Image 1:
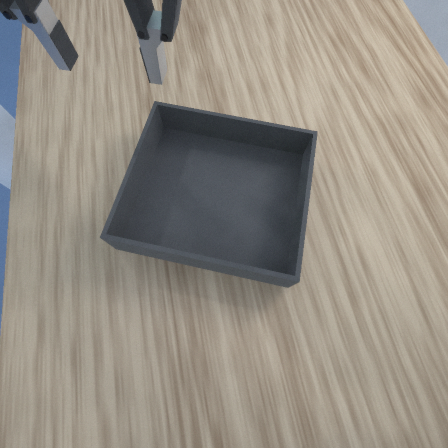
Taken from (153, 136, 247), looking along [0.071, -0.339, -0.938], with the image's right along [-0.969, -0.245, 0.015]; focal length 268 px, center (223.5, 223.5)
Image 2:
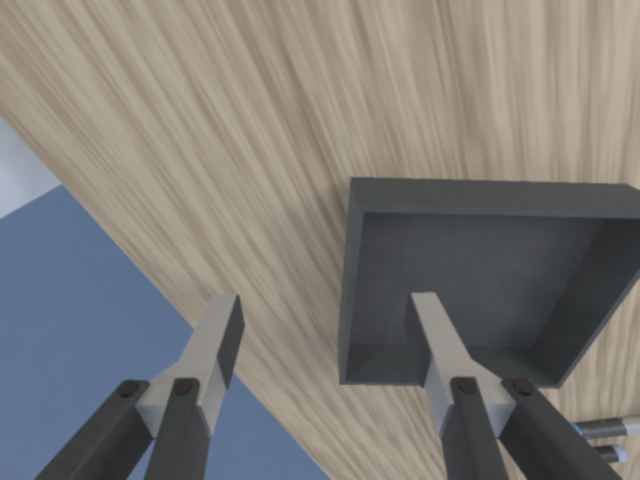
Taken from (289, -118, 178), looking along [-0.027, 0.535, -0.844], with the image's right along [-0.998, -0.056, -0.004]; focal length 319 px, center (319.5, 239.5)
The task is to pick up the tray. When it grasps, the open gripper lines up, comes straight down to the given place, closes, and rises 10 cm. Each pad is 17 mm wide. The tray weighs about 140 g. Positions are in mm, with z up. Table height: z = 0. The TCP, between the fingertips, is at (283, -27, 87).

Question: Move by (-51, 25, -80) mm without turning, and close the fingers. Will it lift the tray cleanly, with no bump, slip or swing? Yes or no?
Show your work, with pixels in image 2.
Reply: Open fingertips: (350, 252) and (448, 251)
Their height above the table: 7 mm
Way in: a finger hits the tray at (353, 293).
Answer: No

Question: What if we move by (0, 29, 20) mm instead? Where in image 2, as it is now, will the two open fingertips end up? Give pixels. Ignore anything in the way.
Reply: (237, 402) and (402, 401)

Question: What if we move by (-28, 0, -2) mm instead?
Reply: (313, 309) and (474, 308)

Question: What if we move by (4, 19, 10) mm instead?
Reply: (232, 361) and (392, 360)

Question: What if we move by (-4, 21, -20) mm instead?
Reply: (263, 312) and (397, 311)
